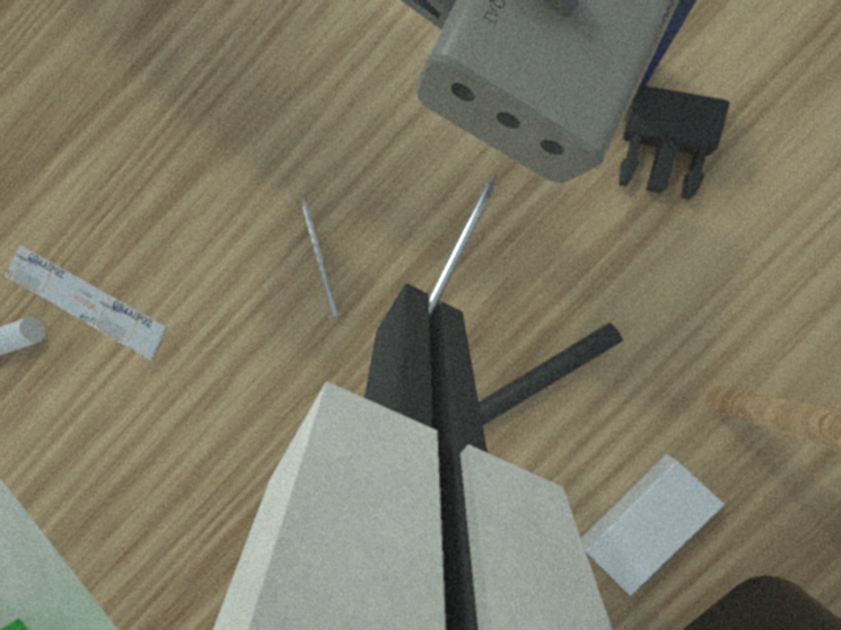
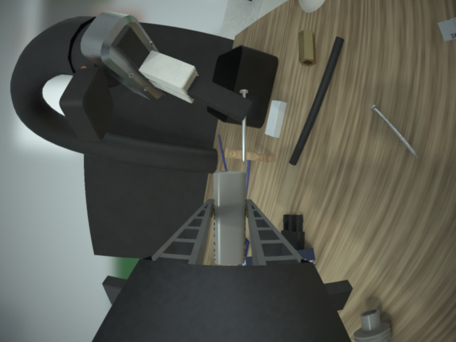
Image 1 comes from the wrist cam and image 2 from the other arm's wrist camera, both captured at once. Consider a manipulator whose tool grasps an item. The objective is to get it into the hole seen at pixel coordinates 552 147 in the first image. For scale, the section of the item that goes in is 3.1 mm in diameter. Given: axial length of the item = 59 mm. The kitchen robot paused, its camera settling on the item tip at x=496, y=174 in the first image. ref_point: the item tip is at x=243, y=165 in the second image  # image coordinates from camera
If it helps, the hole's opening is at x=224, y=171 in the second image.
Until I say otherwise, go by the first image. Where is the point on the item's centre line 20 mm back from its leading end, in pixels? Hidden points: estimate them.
x=460, y=246
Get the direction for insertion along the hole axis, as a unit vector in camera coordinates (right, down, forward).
[0.44, -0.90, 0.07]
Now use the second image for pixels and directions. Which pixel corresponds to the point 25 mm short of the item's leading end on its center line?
x=244, y=132
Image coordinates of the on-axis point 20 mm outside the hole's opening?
x=224, y=146
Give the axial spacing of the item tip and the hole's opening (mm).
4.9
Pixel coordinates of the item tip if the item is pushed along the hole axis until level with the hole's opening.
x=243, y=171
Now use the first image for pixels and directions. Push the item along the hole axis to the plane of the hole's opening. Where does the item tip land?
x=504, y=156
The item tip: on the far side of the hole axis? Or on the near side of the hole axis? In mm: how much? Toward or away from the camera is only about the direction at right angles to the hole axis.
13.3 mm to the far side
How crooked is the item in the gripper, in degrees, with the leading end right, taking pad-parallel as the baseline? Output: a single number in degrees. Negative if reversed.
0
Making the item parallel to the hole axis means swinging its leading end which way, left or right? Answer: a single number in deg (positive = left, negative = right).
0
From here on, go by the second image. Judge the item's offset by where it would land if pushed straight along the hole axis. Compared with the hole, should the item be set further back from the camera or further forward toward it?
Further back
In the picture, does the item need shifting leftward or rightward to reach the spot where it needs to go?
It needs shifting leftward.
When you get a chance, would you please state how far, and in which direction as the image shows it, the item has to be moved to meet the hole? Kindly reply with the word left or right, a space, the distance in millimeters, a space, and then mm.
left 15.1 mm
